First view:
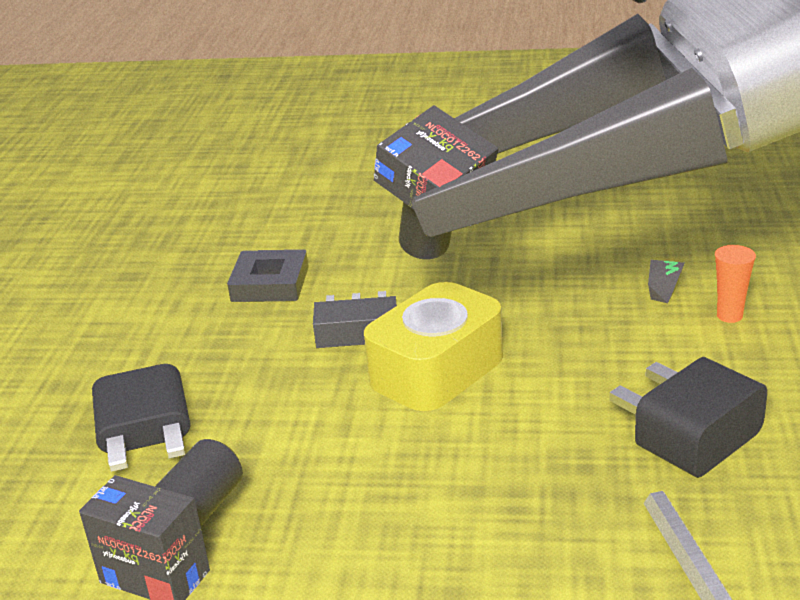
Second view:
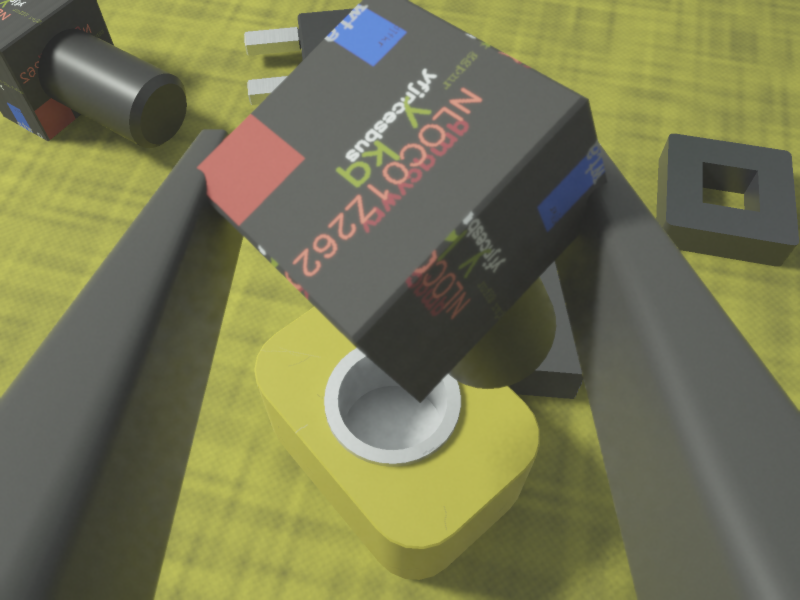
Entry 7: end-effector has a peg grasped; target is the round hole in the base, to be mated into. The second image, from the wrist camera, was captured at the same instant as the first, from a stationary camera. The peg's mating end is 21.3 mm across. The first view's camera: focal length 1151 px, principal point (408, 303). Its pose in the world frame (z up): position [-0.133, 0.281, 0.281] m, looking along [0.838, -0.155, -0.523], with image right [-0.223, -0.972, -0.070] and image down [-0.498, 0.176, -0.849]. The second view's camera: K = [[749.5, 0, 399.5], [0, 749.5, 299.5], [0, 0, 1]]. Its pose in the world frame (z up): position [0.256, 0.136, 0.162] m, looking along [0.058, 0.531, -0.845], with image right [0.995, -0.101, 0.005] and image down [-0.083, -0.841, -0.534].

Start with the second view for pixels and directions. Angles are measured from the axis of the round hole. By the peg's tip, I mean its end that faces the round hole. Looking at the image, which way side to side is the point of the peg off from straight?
Right
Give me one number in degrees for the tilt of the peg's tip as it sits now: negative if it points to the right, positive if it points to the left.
-20.0°
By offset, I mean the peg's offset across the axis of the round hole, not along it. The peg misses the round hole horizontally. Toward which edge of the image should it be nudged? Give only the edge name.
left
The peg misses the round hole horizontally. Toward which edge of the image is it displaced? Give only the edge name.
right
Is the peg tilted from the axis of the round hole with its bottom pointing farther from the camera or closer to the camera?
farther
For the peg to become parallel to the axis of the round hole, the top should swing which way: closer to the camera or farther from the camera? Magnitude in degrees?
farther, 9.4 degrees
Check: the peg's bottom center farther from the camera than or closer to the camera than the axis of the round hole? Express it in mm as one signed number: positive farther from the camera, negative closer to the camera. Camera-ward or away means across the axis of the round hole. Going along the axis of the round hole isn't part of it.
+2.9
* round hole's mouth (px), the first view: (434, 315)
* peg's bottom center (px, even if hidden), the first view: (423, 243)
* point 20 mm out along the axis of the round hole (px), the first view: (432, 273)
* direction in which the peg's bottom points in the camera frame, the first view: [-0.09, 0.62, 0.78]
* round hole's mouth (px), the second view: (392, 398)
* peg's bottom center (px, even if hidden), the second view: (495, 332)
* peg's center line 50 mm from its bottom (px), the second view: (386, 170)
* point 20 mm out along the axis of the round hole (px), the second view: (392, 349)
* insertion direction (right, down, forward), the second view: [0.00, 0.53, 0.85]
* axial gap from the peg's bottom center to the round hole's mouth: 24.8 mm
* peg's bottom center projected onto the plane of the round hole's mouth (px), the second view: (481, 394)
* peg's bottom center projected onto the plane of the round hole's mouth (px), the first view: (427, 294)
